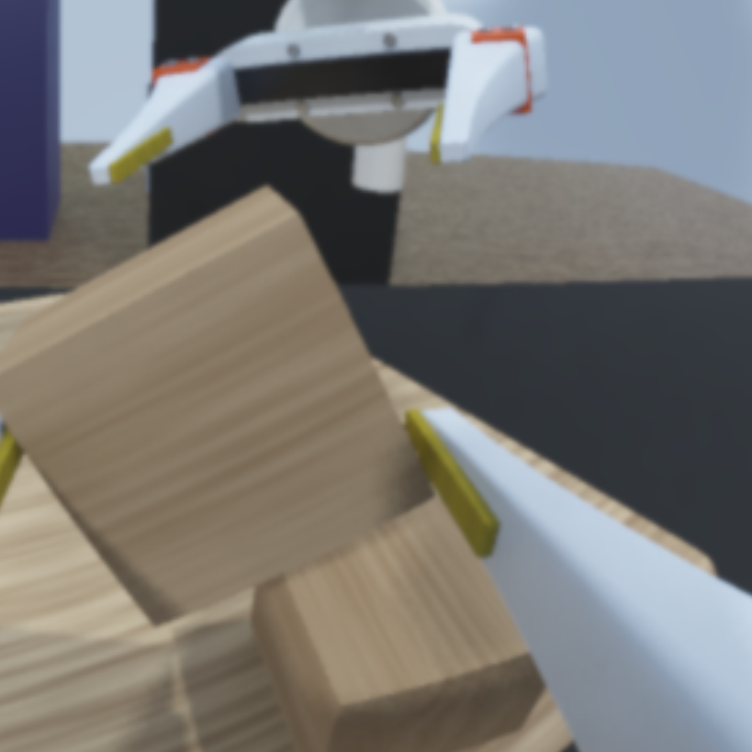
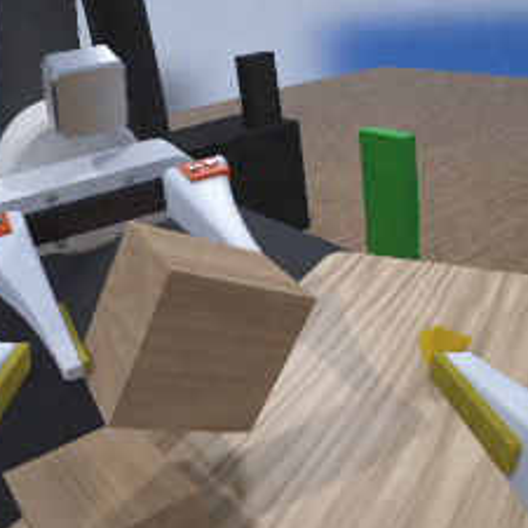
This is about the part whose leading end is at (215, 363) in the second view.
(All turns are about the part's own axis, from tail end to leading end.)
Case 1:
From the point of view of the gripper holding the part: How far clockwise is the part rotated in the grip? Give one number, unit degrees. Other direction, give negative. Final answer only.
-30.6
